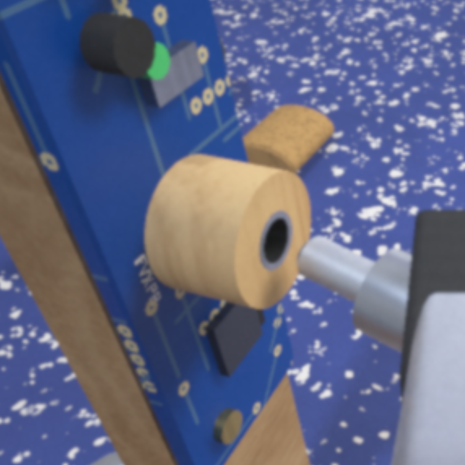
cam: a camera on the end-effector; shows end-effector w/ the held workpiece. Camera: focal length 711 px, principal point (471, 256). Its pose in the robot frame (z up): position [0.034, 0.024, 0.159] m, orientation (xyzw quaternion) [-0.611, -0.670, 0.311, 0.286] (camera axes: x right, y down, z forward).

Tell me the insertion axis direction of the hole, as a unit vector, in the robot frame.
[-0.22, -0.98, 0.00]
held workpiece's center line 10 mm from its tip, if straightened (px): (379, 269)
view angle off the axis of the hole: 61.1 degrees
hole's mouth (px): (276, 240)

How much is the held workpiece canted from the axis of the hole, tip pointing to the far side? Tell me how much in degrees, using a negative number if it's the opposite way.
2.9

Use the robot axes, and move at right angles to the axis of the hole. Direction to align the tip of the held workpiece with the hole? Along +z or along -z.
+z
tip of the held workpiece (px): (306, 253)

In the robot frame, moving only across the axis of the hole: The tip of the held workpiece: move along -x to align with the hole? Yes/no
no

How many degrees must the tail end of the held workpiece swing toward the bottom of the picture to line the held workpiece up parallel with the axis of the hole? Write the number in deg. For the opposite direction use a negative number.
-12.4

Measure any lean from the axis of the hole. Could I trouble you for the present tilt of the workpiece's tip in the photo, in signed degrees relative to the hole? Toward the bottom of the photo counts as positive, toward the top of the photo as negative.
-12.4°

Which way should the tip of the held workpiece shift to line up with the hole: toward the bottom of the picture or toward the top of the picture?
up

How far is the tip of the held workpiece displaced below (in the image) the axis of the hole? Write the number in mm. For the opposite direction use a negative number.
0.8
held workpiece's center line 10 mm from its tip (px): (372, 286)

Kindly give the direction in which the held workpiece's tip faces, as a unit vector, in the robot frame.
[-0.40, -0.91, 0.12]

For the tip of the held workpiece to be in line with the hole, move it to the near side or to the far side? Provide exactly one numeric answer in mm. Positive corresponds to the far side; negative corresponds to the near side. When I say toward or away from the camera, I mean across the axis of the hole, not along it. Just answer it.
-2.4

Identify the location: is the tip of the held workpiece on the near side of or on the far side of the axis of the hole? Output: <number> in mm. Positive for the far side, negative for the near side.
2.4
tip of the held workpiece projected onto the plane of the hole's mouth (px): (284, 248)
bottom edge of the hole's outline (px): (270, 263)
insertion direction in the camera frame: [-0.95, -0.20, 0.24]
